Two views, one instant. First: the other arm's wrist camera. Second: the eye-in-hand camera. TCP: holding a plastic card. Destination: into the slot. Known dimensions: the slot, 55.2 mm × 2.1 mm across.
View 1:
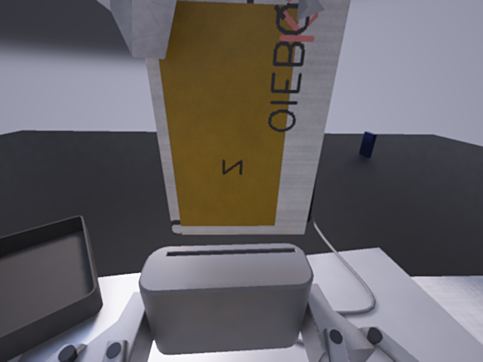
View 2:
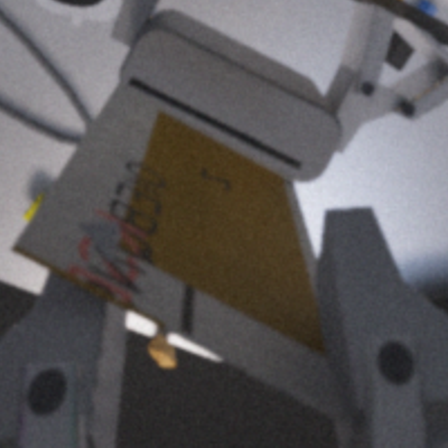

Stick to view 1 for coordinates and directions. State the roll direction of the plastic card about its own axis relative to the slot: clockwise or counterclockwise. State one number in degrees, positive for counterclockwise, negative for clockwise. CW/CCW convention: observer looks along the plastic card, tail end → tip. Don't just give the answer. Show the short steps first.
Across its tip, its midline runs from (176, 234) to (300, 233)
Matched to the slot, that would run from (176, 235) to (299, 232)
So it's rolled about 2° clockwise
So: -2

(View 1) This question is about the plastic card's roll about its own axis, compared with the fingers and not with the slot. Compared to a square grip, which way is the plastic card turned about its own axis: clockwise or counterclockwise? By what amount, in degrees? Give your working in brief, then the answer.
Across its tip, its midline runs from (176, 234) to (300, 233)
Square in the fingers, that would run from (178, 259) to (285, 215)
So it's rolled about 31° clockwise
So: clockwise, 31°
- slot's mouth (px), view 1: (232, 251)
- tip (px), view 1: (239, 233)
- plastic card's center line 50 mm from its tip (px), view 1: (242, 106)
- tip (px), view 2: (205, 131)
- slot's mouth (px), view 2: (215, 123)
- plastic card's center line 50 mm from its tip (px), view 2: (200, 216)
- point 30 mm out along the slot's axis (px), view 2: (215, 162)
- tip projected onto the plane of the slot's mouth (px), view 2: (206, 120)
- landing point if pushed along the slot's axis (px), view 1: (239, 250)

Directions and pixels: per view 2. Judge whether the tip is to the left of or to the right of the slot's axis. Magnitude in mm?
left, 2.7 mm
